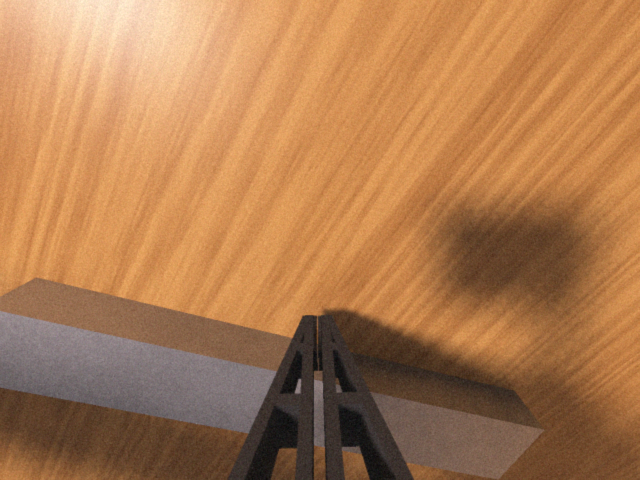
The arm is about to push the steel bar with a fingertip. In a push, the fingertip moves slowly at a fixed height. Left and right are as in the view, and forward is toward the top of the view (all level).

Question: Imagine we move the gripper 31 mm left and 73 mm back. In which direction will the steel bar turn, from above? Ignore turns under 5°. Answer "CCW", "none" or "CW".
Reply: CCW
